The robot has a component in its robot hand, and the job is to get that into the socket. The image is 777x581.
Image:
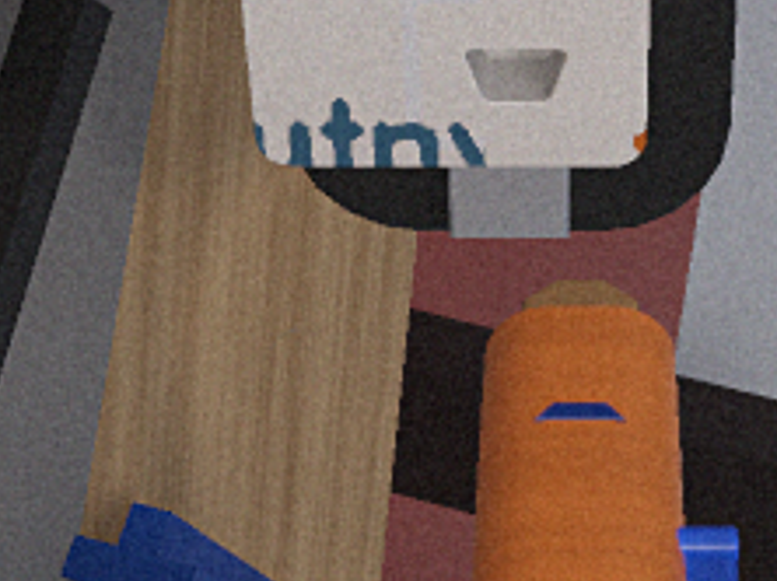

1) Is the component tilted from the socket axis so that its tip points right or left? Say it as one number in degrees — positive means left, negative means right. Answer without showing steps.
0
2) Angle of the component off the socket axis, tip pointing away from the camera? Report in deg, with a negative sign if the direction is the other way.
0
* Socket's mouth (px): (515,76)
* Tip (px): (580,293)
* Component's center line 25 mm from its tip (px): (579,556)
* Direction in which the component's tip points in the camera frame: [-0.02, -0.55, 0.84]
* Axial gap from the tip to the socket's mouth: 27.5 mm
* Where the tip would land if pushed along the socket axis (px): (581,78)
